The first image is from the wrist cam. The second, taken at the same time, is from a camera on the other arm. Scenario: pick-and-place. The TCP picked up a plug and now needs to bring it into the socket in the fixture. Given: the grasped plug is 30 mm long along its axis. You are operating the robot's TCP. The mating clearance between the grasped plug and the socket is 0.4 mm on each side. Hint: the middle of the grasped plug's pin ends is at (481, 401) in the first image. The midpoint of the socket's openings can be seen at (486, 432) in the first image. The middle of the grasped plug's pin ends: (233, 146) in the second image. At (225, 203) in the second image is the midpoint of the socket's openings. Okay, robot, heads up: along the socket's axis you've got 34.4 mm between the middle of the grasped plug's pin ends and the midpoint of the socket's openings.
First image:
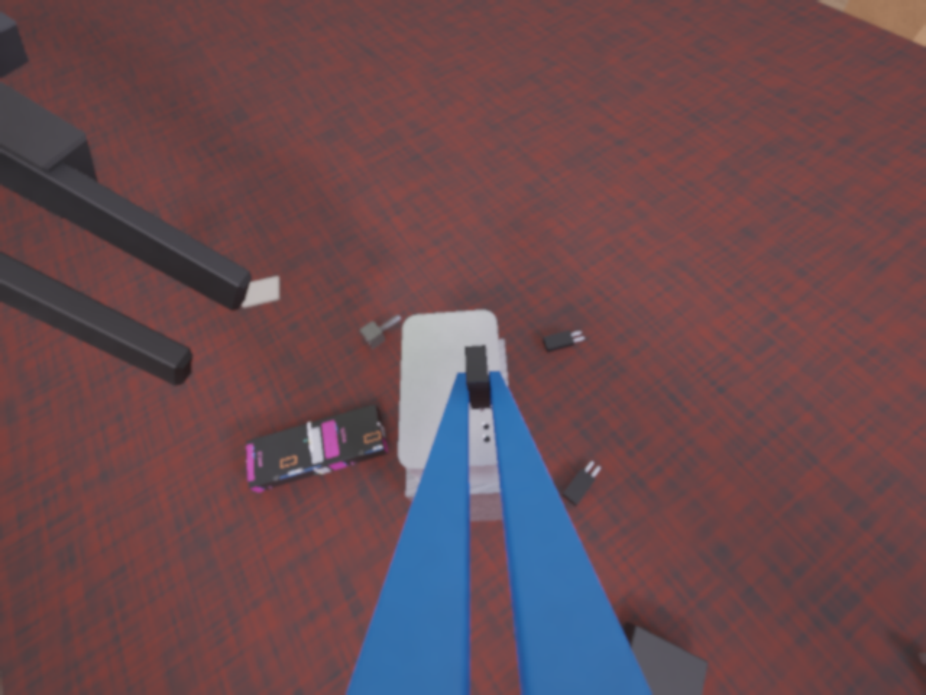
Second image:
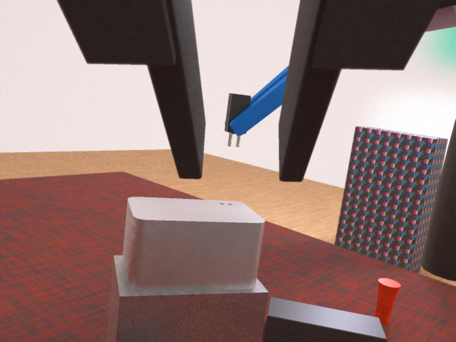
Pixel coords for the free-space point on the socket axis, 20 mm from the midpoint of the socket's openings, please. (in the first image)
(484, 416)

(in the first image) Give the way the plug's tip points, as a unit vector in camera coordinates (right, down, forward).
[0.09, 0.48, 0.88]

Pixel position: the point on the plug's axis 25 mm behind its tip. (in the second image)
(238, 102)

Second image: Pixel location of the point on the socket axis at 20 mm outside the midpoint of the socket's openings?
(230, 170)

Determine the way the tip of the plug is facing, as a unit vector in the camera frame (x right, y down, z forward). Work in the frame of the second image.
[-0.12, 0.98, 0.17]

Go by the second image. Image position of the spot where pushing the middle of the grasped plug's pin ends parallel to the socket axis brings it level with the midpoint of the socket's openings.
(225, 204)

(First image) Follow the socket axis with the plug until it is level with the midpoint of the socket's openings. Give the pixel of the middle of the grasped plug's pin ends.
(485, 432)

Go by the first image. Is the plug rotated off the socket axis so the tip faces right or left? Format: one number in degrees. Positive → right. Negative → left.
0

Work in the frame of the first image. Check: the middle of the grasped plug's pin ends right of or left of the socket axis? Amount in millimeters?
left, 0.3 mm

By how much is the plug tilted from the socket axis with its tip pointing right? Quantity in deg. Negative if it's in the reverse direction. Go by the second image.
0

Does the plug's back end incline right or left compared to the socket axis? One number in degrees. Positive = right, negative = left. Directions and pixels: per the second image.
0
